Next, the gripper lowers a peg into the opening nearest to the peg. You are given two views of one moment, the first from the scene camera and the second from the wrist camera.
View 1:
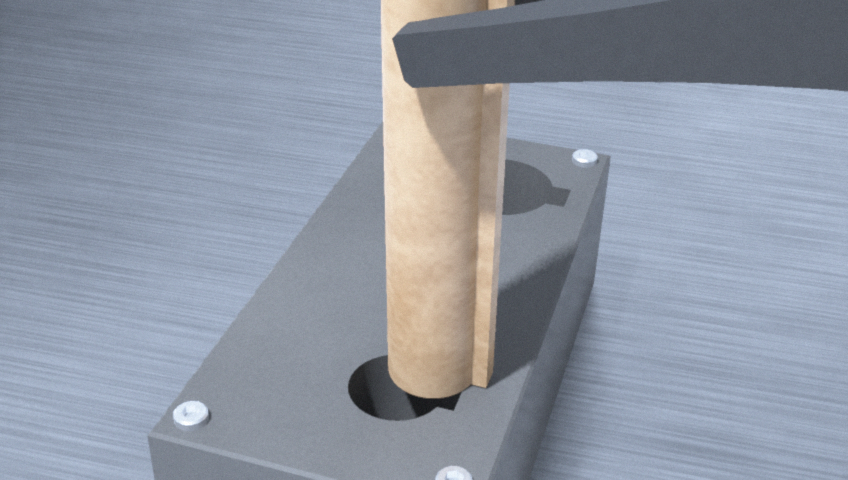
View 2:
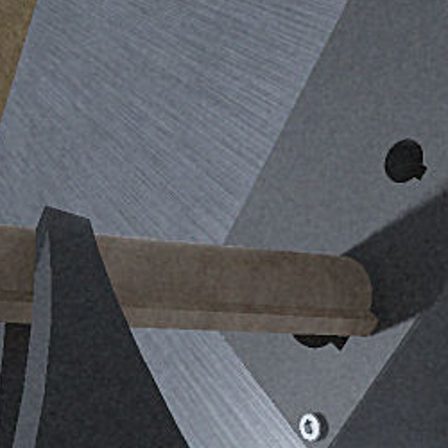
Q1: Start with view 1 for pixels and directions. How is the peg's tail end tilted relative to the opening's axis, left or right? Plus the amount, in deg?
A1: left, 1°
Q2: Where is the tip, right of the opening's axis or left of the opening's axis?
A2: right
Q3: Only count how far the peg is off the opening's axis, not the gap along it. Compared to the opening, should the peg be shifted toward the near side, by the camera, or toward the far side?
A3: Toward the near side, 5.1 mm.
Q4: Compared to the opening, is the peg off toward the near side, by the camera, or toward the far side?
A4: Toward the far side, 5.1 mm.
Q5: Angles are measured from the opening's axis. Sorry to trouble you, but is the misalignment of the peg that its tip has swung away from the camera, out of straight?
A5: Yes
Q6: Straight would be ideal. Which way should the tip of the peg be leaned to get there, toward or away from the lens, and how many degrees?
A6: Toward the lens, 3°
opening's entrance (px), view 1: (397, 386)
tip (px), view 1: (432, 366)
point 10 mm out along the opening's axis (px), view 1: (397, 343)
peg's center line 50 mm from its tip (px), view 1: (436, 131)
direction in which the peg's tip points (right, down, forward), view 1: [0.00, 0.79, 0.61]
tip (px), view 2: (340, 295)
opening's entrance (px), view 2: (314, 307)
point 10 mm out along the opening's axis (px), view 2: (279, 303)
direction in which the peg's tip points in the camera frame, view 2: [0.92, 0.08, 0.38]
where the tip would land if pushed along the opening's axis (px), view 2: (342, 295)
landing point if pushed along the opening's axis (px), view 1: (432, 368)
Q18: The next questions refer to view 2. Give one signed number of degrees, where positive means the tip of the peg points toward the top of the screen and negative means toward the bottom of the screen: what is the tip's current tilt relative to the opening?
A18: 3
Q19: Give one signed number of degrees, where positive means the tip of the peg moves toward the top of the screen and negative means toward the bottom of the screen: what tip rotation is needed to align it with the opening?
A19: -3
